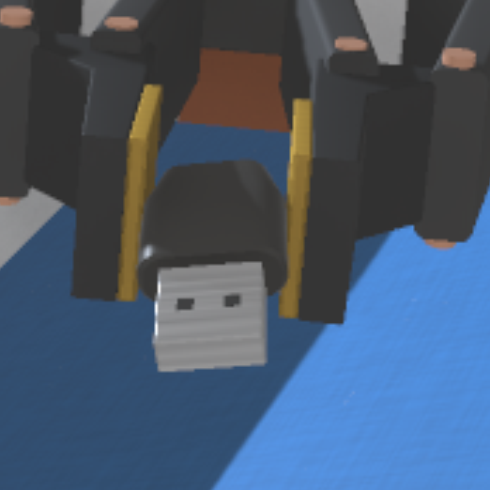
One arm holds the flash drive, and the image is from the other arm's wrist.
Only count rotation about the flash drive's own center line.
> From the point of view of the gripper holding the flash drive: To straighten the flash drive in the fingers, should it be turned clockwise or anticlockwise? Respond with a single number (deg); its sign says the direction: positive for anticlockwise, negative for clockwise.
+10.4
